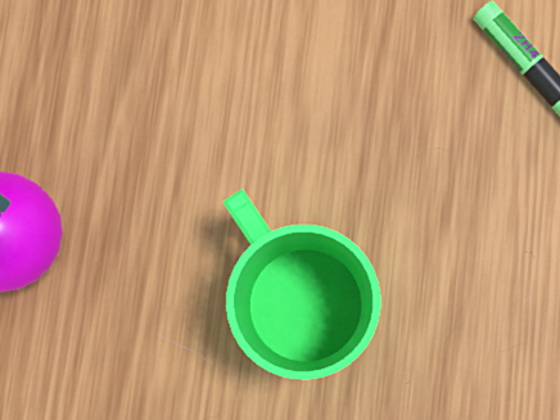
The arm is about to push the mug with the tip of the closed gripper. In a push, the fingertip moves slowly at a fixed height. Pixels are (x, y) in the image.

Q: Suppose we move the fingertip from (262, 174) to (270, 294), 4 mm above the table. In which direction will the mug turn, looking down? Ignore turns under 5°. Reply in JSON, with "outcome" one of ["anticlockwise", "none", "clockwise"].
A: {"outcome": "anticlockwise"}

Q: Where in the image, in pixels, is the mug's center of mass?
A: (298, 293)

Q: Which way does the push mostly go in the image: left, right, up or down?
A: down
